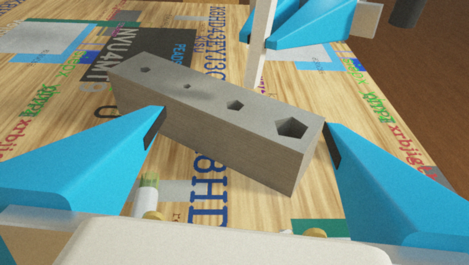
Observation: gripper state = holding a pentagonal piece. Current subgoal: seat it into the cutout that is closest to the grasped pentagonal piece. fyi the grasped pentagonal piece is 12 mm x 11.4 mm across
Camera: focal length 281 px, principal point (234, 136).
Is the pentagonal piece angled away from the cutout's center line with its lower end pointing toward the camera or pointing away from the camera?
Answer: away
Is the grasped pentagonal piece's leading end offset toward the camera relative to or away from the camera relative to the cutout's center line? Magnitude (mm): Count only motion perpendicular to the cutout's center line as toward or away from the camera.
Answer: away, 5.3 mm
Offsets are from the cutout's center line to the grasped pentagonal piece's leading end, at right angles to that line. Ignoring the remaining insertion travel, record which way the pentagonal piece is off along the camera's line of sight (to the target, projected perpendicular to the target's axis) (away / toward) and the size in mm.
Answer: Away, 5.3 mm
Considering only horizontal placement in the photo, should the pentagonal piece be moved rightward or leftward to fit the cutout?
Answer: It should be moved leftward.
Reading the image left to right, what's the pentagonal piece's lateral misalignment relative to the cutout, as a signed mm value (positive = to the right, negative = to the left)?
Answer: +10.3 mm
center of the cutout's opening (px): (234, 105)
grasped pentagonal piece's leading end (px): (250, 84)
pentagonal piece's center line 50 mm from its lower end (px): (263, 15)
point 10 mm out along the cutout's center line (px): (235, 94)
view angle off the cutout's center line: 54 degrees
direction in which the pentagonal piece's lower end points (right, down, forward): [-0.12, 0.69, 0.72]
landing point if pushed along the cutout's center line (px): (248, 102)
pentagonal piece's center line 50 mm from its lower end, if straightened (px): (257, 13)
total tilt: 5 degrees
